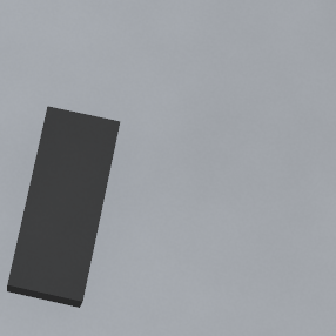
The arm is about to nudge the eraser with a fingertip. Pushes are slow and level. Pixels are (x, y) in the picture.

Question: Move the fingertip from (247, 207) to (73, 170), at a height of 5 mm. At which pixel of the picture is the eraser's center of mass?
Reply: (63, 206)

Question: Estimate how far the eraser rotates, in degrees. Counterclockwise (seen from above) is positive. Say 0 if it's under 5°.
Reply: 25
